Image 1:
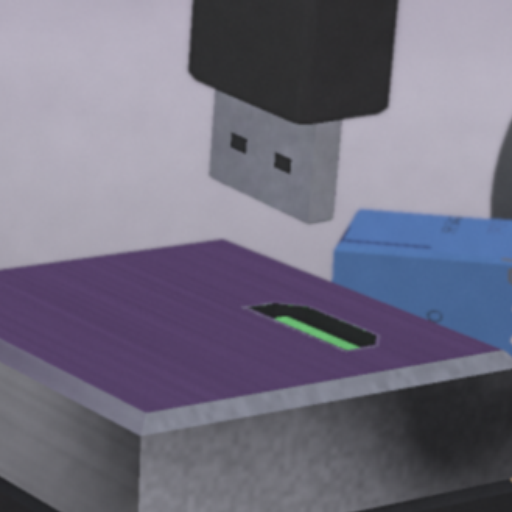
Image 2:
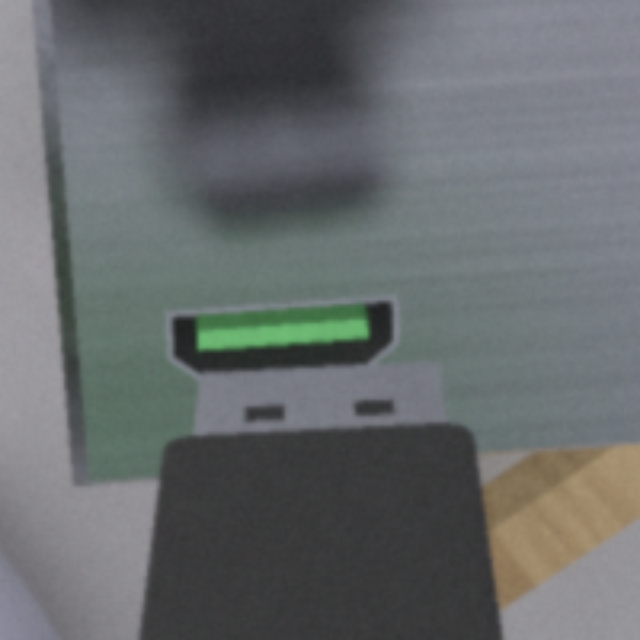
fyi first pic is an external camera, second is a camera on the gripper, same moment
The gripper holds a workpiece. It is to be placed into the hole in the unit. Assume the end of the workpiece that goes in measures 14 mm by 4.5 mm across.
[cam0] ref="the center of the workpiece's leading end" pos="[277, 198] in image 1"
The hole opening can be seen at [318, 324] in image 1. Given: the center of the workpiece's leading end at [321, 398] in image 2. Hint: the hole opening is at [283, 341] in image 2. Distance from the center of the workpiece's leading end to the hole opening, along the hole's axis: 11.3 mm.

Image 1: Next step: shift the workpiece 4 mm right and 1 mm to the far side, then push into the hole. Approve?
Not yet. Swing the workpiece's rear end 4° to the far side, pivoting on its tip. Then make that move, and push it straight in.
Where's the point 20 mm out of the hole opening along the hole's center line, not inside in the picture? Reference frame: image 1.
[330, 96]
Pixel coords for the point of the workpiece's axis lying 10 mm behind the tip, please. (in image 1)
[287, 84]
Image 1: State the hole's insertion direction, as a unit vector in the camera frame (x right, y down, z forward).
[-0.03, 0.95, 0.30]
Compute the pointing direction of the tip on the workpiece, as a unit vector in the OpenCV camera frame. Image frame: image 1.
[-0.06, 0.93, 0.37]
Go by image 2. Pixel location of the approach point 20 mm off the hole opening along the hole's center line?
[307, 562]
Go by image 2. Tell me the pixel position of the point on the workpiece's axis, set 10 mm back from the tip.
[323, 515]
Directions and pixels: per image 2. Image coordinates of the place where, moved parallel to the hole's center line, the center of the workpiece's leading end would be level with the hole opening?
[307, 289]
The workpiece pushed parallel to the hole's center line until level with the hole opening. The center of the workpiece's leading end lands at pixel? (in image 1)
[272, 325]
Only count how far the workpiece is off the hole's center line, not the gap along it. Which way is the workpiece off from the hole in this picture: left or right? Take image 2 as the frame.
right
